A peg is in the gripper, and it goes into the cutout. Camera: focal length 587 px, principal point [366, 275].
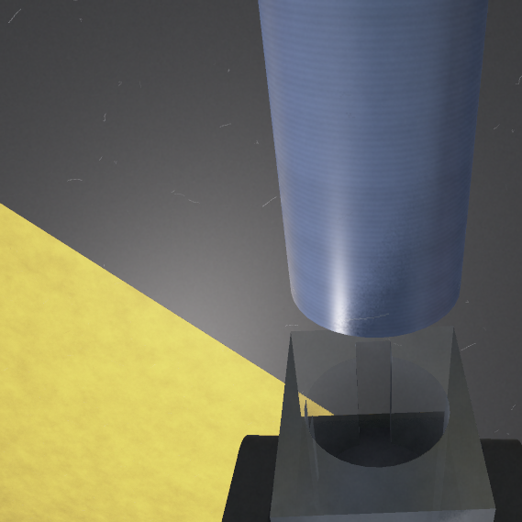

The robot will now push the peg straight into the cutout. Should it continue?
Yes. It's lined up and straight, so guide it straight in.

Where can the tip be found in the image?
[375, 281]

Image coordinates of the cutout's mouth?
[376, 405]

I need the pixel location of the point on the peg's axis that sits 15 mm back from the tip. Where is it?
[374, 102]

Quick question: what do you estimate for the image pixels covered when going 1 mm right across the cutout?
10.3

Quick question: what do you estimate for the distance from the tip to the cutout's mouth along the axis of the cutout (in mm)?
15.1 mm

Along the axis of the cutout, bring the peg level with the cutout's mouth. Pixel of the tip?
[376, 406]

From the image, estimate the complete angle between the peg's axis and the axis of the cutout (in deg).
0°
